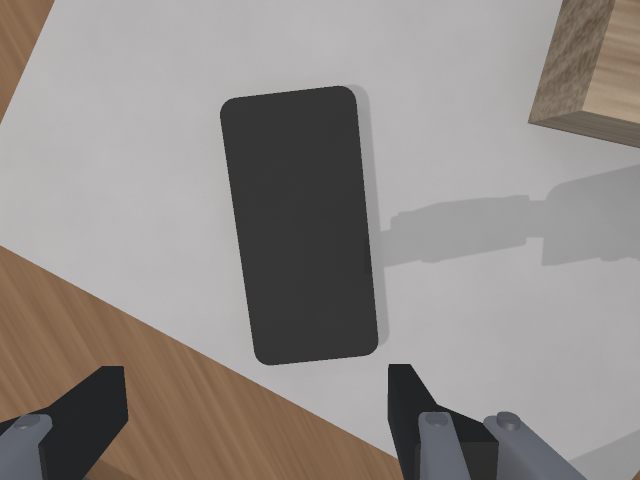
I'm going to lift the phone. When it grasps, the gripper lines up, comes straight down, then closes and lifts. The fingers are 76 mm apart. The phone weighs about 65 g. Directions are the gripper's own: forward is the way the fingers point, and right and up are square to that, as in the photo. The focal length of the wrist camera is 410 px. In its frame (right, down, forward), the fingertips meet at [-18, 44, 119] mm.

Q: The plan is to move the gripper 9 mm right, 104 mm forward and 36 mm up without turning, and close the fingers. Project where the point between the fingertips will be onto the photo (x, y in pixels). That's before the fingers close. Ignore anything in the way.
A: [301, 224]

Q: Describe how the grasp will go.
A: It's held firmly, and lifts cleanly.

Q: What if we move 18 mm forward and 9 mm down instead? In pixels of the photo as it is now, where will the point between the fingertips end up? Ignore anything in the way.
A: [265, 389]

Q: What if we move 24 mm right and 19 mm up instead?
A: [337, 331]

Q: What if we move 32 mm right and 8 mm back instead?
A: [371, 407]

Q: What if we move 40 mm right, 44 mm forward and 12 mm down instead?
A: [374, 362]

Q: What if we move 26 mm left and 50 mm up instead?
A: [152, 223]

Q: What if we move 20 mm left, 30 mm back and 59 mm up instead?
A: [117, 194]

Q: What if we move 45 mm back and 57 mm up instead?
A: [200, 210]

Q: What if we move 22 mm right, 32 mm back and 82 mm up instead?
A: [335, 63]
